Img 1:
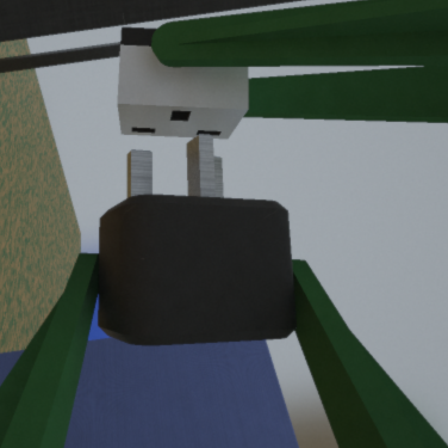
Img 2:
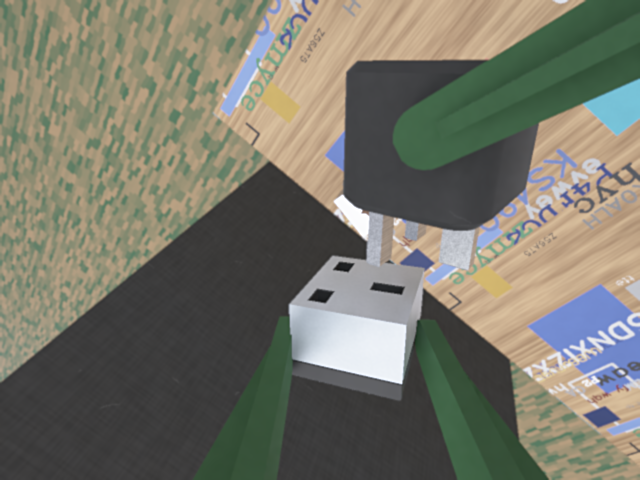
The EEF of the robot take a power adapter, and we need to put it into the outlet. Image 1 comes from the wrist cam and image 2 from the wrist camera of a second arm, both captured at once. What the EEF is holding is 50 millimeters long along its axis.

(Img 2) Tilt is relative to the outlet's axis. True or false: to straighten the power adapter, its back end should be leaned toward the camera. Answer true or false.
false

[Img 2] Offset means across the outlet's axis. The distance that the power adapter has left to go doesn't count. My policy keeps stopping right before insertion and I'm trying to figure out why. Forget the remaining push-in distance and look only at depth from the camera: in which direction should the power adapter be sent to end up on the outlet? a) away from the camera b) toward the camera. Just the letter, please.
a

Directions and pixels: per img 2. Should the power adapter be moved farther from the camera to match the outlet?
Yes

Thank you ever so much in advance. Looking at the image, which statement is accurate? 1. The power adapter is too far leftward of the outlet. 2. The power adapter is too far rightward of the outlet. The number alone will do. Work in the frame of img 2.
2

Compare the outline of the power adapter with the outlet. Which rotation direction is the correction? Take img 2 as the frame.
Counterclockwise

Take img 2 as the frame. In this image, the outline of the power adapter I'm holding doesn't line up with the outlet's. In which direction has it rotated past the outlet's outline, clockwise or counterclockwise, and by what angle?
Clockwise, 17.4°.
